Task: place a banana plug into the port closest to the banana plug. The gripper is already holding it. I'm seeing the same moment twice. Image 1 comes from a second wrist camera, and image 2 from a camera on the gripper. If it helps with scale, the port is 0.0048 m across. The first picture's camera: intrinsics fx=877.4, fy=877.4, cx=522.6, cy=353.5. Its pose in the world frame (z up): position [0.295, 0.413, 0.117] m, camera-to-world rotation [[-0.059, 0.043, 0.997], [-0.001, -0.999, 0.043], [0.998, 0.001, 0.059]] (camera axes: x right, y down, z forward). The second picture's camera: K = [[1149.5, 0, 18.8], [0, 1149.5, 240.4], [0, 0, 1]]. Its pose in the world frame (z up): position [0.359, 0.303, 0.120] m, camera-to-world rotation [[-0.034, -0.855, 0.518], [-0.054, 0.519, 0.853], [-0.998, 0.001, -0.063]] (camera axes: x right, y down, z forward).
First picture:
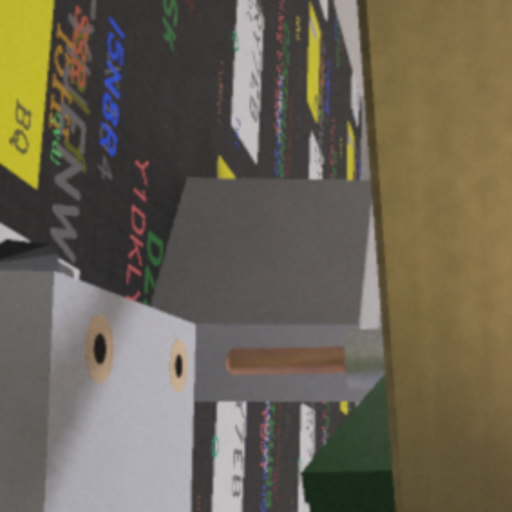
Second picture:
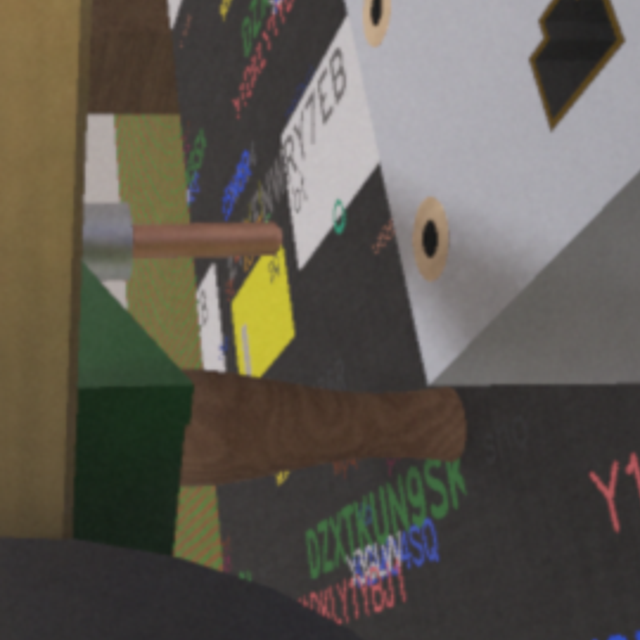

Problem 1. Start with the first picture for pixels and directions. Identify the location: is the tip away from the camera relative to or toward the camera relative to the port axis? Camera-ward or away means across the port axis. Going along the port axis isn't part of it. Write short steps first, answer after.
The first picture: tip at (228,361), port at (99,349)
The second picture: tip at (278,238), port at (430,238)
Let g be the gap along the axis, d the offset away from the first picture's camera, and s the offset downward in the first picture
s ≈ 1.9 mm
In the first picture it looks 17.4 mm out along the axis: 0.92 g + 0.38 d = 17.4
In the second picture it looks 0.0 mm across the axis (down is positive): -0.83 d - 0.55 s = 0.0
Solving: g = 19.4 mm, d = -1.3 mm
=> toward
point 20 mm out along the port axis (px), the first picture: (235,349)
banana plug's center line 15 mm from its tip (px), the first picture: (329,359)
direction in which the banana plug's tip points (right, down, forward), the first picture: [-1.00, 0.02, -0.05]
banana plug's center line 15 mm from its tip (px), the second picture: (152,241)
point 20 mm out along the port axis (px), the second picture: (267,239)
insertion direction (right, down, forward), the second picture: [1.00, 0.00, 0.06]
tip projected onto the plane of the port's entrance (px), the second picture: (438,238)
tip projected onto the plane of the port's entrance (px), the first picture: (96,361)
